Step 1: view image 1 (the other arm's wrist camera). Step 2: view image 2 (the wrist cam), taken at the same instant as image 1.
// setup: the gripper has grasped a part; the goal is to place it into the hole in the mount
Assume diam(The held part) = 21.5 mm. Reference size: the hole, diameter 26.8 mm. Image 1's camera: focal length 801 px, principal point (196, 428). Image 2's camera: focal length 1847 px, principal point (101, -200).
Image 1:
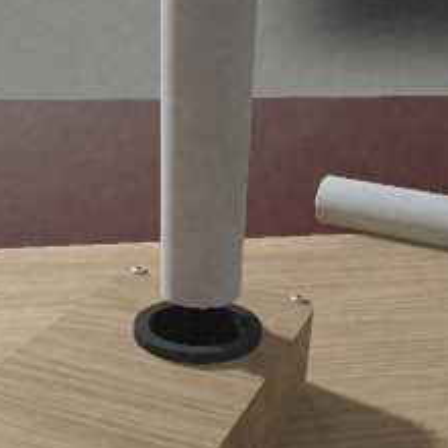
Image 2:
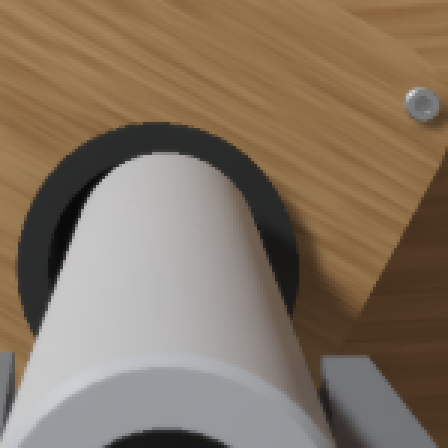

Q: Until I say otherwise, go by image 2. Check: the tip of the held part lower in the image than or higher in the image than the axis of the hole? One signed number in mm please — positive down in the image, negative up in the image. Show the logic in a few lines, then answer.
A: Tip at (166, 245), hole at (157, 267)
Gap along the axis ≈ 7.4 mm
Pushed straight in, it lands at (166, 235)
Its miss has a component of 32.1 px up in the image
Scale that way ≈ 8.34 px/mm
Offset = 32.1 / 8.34 = 3.8 mm
Answer: -3.8
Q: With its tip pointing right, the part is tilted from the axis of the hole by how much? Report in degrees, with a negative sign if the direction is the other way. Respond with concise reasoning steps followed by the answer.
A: Tip at (166, 245)
50 mm back along its center line: (166, 325)
If it were straight, that would be at (166, 333)
The difference has a component of 0.4 px right
At about 11.0 px/mm, that's 0.4 / 11.0 = 0.0 mm
Its tail end leans asin(0.0 / 50) = 0° that way
Answer: 0
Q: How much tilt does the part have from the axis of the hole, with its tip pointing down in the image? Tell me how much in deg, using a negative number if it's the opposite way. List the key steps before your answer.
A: Tip at (166, 245)
50 mm back along its center line: (166, 325)
If it were straight, that would be at (166, 333)
The difference has a component of 8.3 px up in the image
At about 11.21 px/mm, that's 8.3 / 11.21 = 0.7 mm
Its tail end leans asin(0.7 / 50) = 1° that way, so its tip points down in the image
Answer: 1
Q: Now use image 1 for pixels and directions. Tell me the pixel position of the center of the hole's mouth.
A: (197, 323)
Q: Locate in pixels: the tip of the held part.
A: (200, 292)
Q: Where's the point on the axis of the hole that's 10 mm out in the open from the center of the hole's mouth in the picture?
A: (198, 288)
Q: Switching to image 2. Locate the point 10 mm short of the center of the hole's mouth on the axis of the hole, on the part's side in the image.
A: (156, 282)
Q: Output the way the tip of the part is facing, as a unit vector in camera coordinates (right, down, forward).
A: [0.03, 0.09, 0.99]
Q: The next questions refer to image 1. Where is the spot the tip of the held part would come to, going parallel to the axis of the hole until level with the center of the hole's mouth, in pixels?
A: (200, 317)
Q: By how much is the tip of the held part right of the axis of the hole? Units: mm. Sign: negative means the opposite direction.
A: 0.6
